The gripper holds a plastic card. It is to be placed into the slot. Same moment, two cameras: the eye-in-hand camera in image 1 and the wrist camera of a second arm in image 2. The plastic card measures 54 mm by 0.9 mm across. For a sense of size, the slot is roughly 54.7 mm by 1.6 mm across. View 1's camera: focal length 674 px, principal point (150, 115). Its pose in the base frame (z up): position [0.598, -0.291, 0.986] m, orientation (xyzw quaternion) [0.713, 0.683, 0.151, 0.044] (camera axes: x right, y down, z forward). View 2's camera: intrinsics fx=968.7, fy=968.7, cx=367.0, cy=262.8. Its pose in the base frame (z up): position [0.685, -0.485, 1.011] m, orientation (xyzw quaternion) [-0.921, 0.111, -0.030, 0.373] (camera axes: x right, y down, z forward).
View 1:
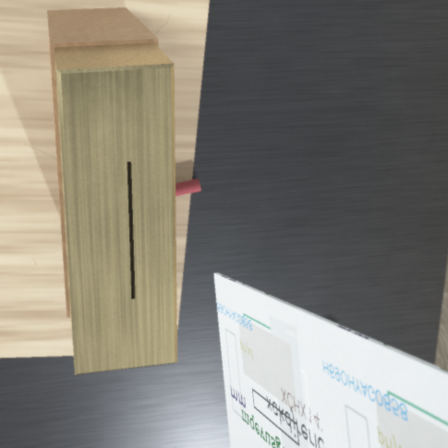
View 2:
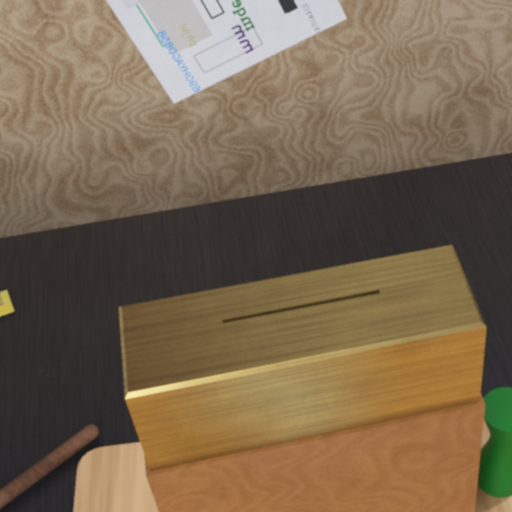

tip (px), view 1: (226, 389)
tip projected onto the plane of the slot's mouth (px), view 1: (159, 222)
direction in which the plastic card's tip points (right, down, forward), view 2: [0.38, 0.67, 0.64]
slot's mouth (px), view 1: (131, 232)

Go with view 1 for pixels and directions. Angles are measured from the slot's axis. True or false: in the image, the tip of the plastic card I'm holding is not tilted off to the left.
False

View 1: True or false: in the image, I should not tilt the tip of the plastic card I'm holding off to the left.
True

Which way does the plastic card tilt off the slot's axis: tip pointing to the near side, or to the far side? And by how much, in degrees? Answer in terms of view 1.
far side, 17.2 degrees

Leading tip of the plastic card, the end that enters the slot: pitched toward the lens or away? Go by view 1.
Away
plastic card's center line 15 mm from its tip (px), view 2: (234, 16)
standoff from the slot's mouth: 92.6 mm

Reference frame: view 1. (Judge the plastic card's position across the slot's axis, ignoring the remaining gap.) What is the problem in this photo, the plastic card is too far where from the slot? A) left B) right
B

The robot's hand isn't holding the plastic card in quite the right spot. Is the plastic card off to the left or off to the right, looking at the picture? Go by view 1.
It's off to the right.
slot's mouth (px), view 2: (302, 306)
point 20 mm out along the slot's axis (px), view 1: (139, 258)
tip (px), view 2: (259, 61)
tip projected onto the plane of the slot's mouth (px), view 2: (288, 285)
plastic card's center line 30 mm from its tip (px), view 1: (283, 438)
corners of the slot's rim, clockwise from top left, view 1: (127, 163), (131, 163), (135, 296), (131, 297)

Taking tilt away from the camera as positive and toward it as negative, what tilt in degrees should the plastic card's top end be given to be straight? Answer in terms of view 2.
-5.2°

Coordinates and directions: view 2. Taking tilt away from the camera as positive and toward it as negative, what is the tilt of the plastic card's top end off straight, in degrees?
+5.2°
